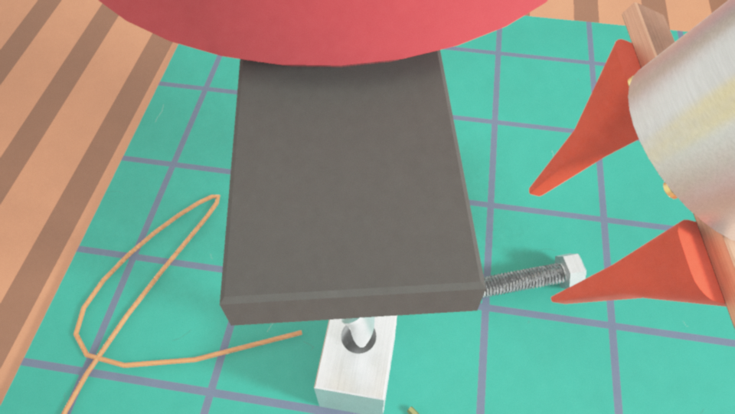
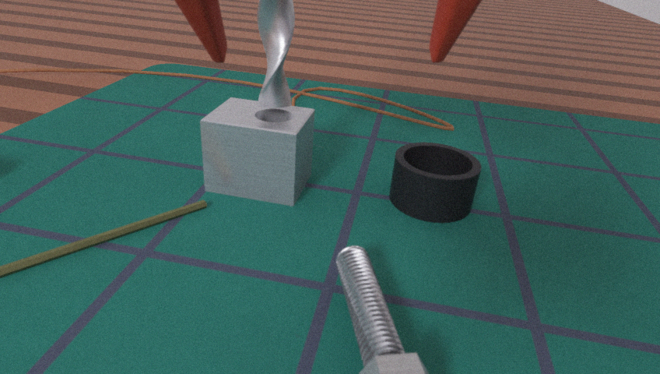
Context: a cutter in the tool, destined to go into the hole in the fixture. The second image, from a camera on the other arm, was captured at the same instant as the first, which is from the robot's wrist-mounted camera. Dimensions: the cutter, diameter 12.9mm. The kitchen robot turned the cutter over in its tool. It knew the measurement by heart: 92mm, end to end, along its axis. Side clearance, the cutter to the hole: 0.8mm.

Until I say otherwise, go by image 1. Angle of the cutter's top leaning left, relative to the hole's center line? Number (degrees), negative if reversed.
0
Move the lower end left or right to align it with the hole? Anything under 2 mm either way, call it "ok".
ok
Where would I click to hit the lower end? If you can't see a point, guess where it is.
(358, 332)
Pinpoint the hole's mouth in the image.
(358, 336)
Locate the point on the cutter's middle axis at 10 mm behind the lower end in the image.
(358, 323)
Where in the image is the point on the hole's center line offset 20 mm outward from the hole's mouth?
(357, 317)
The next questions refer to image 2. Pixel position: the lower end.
(274, 105)
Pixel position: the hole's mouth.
(274, 115)
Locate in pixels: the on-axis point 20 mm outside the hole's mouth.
(274, 62)
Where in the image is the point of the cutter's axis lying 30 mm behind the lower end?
(275, 20)
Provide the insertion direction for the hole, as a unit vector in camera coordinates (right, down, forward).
[-0.07, 0.87, 0.48]
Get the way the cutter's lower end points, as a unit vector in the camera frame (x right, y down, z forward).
[-0.07, 0.87, 0.48]
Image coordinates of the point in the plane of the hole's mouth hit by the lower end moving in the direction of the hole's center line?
(274, 115)
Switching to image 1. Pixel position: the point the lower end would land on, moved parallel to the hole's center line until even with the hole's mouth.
(358, 336)
